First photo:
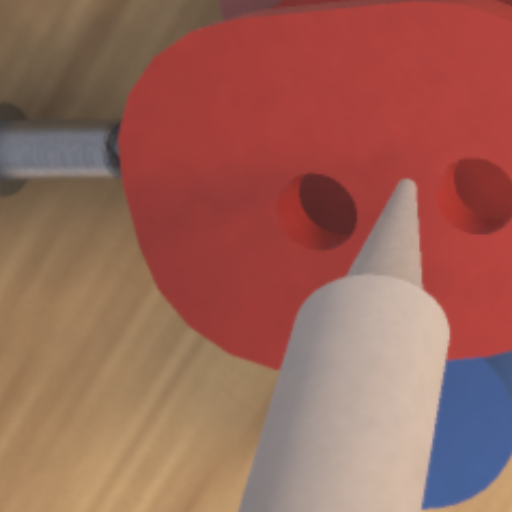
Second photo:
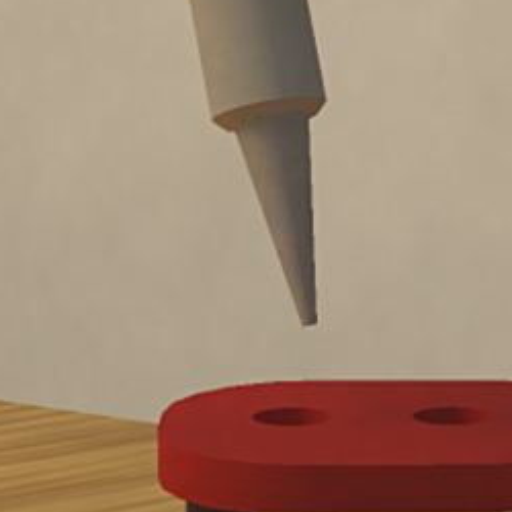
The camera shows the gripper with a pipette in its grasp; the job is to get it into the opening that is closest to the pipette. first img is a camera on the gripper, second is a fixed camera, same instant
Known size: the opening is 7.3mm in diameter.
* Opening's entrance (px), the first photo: (476,196)
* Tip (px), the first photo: (406,185)
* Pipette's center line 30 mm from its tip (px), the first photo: (351,425)
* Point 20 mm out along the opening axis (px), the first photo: (383,274)
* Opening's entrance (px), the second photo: (292,416)
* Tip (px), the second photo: (309,324)
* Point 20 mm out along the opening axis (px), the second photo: (293,201)
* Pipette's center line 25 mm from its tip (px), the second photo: (259,56)
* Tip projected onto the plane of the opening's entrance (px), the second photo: (309,427)
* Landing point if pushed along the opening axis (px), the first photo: (449,154)
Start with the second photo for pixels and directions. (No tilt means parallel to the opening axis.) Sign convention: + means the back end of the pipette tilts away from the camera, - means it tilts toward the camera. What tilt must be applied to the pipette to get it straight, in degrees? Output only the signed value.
-18
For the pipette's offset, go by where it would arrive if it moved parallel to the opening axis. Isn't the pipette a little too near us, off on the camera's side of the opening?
Yes
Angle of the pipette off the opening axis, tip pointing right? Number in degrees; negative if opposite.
11
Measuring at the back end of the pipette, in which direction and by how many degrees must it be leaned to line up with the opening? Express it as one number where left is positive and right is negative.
-11°
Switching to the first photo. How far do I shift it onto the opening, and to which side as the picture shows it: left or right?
2.0 mm to the right
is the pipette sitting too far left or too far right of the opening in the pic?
too far left
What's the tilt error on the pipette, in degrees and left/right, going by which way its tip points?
13° left
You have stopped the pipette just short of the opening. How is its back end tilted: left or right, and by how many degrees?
Right, 13°
